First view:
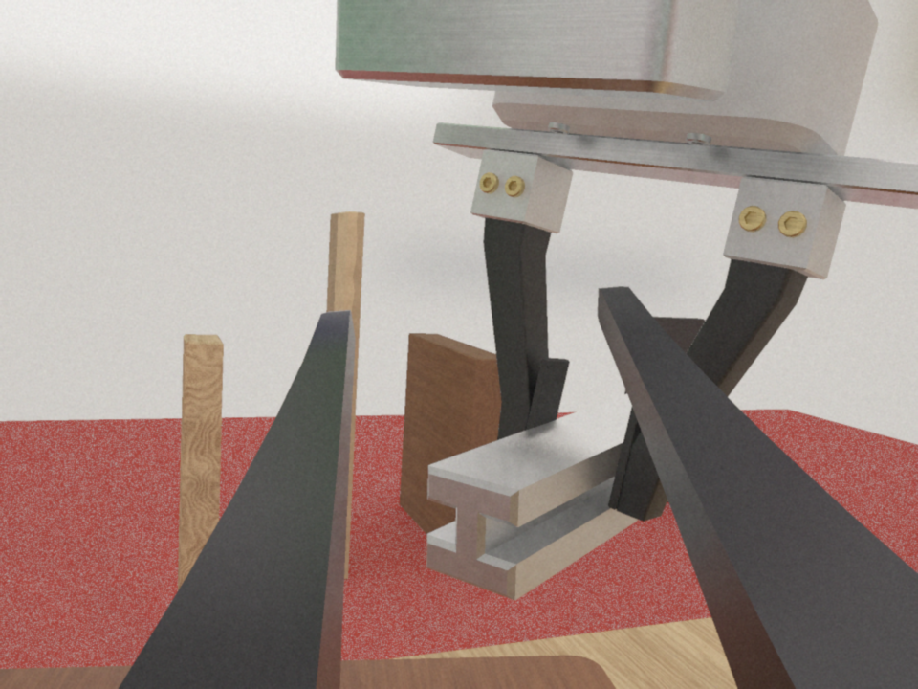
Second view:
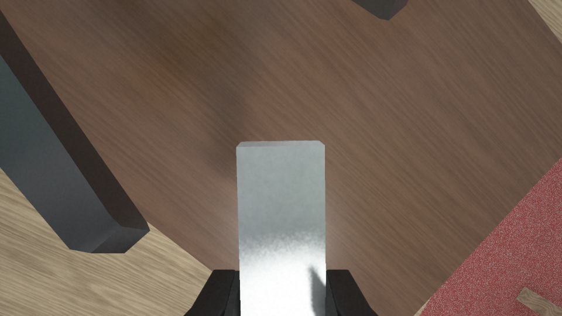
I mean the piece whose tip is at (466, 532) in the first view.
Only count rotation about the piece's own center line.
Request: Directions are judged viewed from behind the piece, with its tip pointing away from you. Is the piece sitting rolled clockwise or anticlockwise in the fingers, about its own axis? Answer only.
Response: Clockwise
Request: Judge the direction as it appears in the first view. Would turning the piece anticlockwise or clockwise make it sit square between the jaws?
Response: Clockwise
